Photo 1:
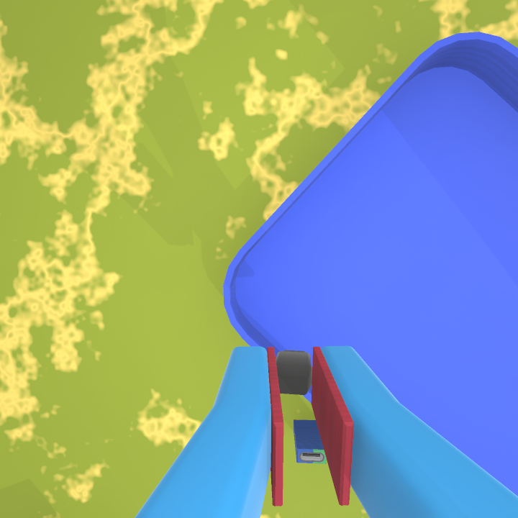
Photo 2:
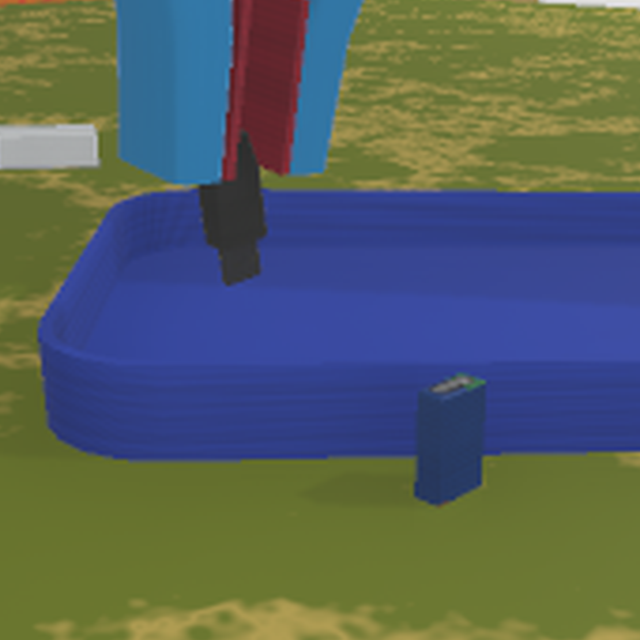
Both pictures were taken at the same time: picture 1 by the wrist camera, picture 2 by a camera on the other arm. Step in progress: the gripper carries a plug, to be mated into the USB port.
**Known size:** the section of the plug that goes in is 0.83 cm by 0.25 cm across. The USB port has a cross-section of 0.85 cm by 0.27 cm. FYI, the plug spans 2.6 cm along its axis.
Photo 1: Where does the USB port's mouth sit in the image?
(311, 457)

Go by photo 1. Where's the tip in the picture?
(294, 354)

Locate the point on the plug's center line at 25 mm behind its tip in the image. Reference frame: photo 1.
(291, 384)

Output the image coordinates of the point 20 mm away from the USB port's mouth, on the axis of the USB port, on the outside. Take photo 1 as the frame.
(319, 501)

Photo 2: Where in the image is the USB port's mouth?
(452, 384)

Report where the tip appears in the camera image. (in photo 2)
(242, 278)

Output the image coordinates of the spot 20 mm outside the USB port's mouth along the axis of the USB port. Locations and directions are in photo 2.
(457, 267)

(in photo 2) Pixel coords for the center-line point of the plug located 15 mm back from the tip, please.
(231, 196)

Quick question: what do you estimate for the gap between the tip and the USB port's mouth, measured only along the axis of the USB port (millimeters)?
10.4 mm

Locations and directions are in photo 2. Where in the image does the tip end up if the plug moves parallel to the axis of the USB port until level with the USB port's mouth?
(244, 333)

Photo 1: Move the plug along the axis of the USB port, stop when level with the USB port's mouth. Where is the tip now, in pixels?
(292, 344)

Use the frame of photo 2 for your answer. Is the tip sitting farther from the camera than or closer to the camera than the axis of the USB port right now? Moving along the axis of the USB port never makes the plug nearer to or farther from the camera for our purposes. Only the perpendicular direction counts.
Farther

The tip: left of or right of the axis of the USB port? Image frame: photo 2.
Left

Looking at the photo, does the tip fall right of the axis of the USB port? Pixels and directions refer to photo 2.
No

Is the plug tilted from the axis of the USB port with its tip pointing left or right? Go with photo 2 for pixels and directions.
Right

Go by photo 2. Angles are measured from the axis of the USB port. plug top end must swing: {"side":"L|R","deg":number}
{"side":"R","deg":5}

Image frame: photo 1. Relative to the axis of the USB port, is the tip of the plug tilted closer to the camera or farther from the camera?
Farther

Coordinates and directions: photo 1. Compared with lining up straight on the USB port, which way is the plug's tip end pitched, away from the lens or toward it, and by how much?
Away from the lens, 3°
